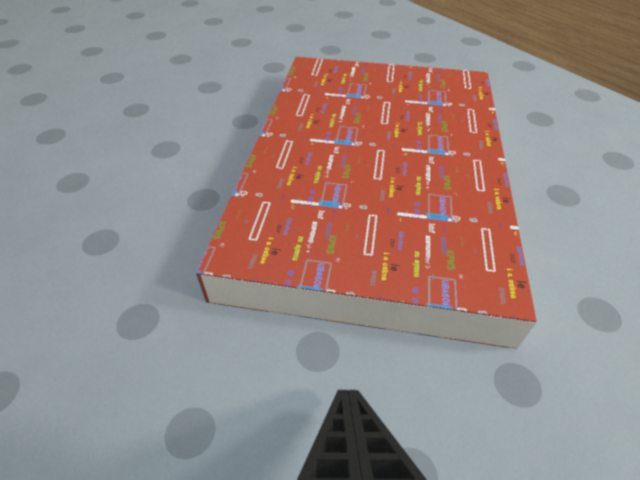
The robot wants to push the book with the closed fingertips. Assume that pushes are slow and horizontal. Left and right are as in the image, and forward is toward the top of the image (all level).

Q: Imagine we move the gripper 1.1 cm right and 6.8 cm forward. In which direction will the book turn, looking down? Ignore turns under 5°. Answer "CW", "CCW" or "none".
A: none

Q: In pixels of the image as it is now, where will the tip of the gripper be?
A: (365, 252)

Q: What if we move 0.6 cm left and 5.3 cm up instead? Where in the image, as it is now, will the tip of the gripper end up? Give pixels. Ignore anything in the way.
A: (335, 319)
